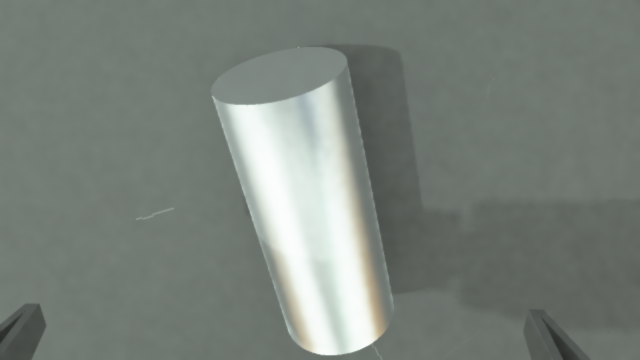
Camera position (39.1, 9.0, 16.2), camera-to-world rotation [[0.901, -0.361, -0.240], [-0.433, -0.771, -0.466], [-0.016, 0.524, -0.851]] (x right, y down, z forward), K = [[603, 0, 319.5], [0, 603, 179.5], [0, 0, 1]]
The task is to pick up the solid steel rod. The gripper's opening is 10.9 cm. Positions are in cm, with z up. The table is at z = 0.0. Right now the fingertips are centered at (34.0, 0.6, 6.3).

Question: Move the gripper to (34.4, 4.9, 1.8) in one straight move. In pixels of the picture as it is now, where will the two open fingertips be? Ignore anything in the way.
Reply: (19, 75) and (447, 77)

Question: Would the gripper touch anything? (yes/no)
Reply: no

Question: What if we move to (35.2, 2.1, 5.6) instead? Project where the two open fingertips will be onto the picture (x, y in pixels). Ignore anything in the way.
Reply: (56, 233) and (553, 238)
